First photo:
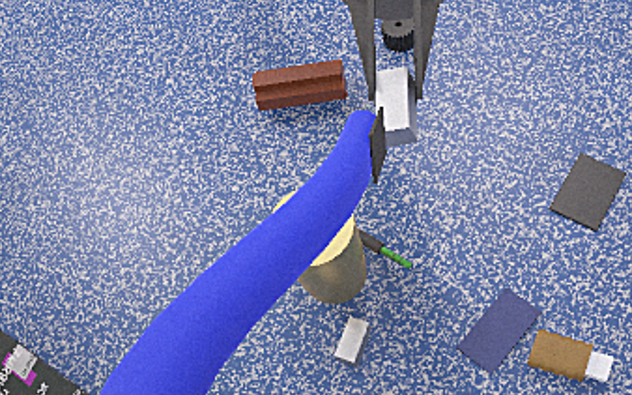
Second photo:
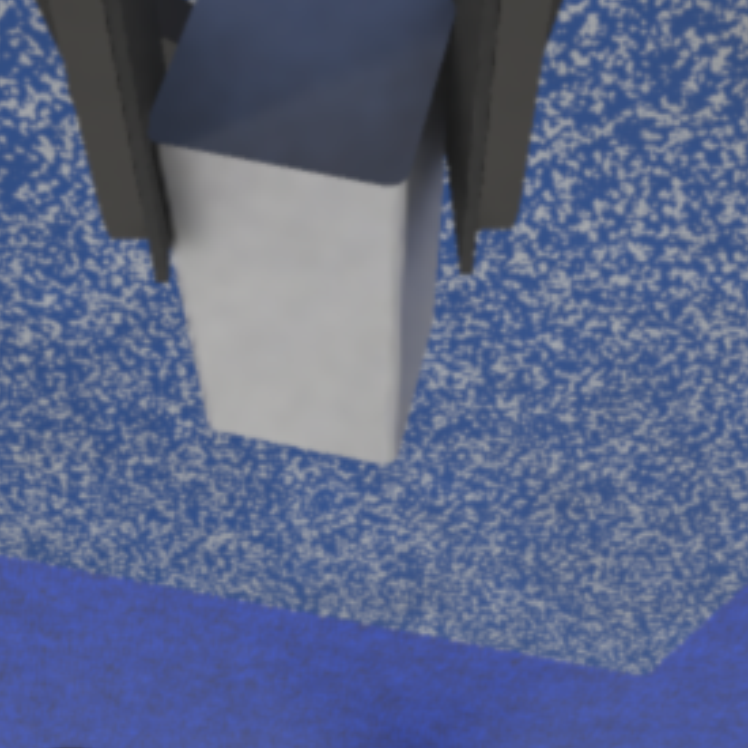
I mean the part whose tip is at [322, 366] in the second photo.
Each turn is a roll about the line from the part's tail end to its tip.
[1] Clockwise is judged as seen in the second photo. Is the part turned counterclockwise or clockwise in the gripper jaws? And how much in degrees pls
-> Clockwise, 16°
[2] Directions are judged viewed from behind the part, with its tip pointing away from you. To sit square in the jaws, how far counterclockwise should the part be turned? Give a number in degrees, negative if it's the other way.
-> 16
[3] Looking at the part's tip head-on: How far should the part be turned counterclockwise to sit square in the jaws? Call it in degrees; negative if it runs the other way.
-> -16
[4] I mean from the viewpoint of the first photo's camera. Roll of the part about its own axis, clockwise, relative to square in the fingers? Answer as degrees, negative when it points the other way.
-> -16
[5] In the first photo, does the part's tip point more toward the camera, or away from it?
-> Toward
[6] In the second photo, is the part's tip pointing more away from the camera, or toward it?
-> Away
